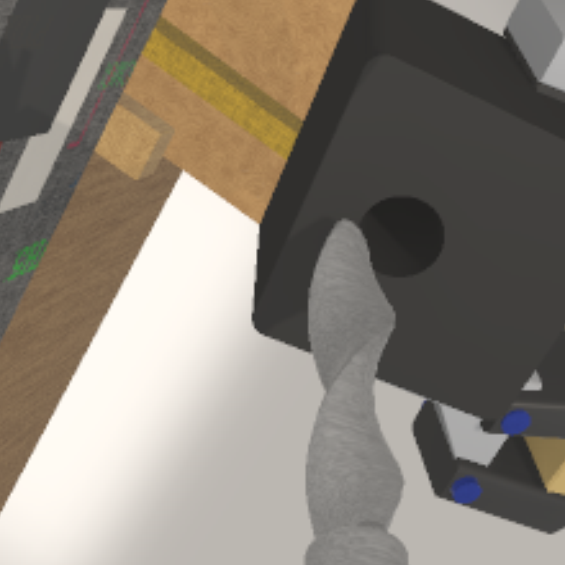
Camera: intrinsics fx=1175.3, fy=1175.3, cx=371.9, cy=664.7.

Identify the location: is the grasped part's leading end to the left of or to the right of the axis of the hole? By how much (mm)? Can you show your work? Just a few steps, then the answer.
Leading end at x=350, y=255, hole at x=400, y=237
Gap along the axis ≈ 3.1 mm
Pushed straight in, it lands at x=350, y=241
Its miss has a component of 50.3 px left
Scale that way ≈ 8.47 px/mm
Offset = 50.3 / 8.47 = 5.9 mm
Final answer: left, 5.9 mm
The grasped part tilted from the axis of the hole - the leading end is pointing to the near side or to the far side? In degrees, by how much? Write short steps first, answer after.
Leading end at x=350, y=255
30 mm back along its center line: x=354, y=440
If it were straight, that would be at x=353, y=415
The difference has a component of 25.3 px to the far side
At about 7.95 px/mm, that's 25.3 / 7.95 = 3.2 mm
Its back end leans asin(3.2 / 30) = 6° that way, so its leading end points to the near side
Final answer: near side, 6°
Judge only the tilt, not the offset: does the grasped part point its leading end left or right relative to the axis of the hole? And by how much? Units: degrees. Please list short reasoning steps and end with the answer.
Leading end at x=350, y=255
30 mm back along its center line: x=354, y=440
If it were straight, that would be at x=353, y=415
The difference has a component of 0.7 px left
At about 9.89 px/mm, that's 0.7 / 9.89 = 0.1 mm
Its back end leans asin(0.1 / 30) = 0° that way
Final answer: 0°
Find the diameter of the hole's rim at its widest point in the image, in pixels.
88 px
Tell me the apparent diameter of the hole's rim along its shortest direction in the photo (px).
81 px
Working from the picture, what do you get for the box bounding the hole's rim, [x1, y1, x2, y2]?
[356, 195, 444, 277]
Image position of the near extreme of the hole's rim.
x=399, y=195
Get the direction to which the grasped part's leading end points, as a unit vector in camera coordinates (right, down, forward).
[-0.02, -0.82, 0.57]
